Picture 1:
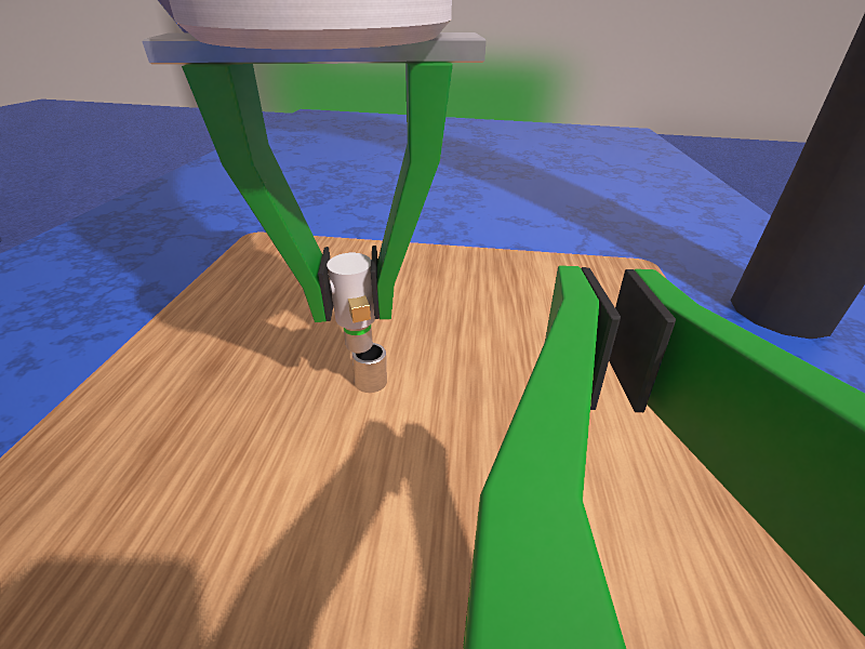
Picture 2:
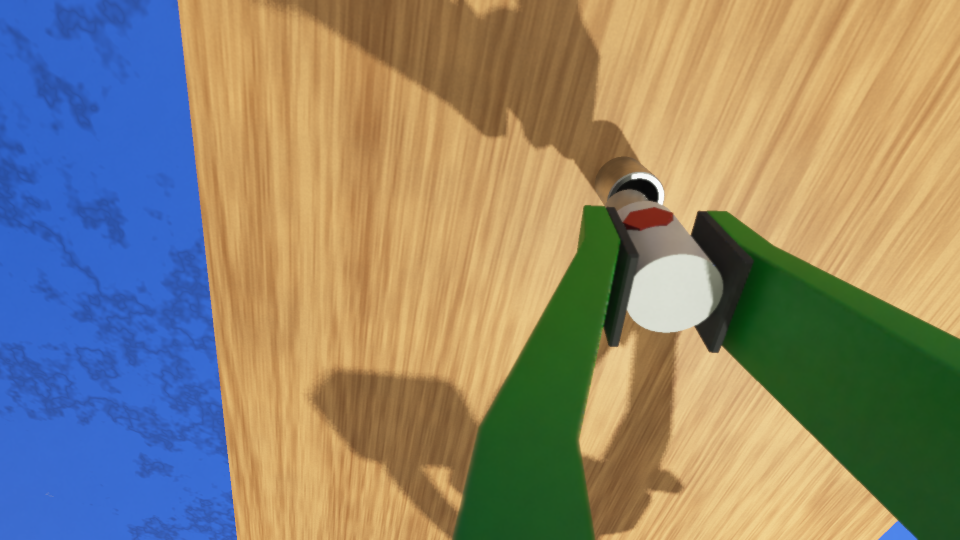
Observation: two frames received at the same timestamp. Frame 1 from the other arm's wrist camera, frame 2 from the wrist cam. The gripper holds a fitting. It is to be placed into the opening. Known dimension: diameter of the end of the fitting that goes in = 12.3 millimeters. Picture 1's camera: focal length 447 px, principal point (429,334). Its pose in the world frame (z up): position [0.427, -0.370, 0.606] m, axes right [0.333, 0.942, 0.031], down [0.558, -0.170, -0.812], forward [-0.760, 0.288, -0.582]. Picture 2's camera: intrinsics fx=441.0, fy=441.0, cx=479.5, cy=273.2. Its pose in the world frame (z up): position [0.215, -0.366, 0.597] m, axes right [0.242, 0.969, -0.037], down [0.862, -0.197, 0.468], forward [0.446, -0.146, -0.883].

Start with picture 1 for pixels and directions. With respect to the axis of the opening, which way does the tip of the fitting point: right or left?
Right
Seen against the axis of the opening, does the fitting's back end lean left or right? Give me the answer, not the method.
Left
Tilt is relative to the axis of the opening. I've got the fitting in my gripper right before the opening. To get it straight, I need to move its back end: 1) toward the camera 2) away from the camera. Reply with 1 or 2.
2
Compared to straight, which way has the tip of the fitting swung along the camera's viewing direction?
Away from the camera
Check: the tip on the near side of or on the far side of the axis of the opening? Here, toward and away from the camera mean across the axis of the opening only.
Near side
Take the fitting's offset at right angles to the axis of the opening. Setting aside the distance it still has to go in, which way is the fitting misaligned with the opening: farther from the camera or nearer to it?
Nearer
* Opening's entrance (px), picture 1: (369,352)
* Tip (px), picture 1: (359,344)
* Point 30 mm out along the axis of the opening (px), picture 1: (365,297)
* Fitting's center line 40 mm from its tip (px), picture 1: (350,268)
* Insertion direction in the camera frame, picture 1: [-0.03, 0.81, 0.58]
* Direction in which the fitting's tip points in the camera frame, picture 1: [0.00, 0.78, 0.62]
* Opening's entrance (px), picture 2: (636,200)
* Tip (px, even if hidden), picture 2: (625,210)
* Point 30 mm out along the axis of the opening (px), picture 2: (673,243)
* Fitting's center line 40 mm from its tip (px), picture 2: (669,289)
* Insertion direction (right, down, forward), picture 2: [0.04, -0.47, 0.88]
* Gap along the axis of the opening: 5.5 mm
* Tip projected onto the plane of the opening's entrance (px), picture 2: (620,203)
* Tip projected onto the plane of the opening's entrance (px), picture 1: (360,354)
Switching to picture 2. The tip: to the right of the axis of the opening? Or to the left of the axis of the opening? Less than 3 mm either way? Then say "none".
Left
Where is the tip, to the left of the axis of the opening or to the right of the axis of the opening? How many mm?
Left, 4.1 mm
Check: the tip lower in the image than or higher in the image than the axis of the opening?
Lower
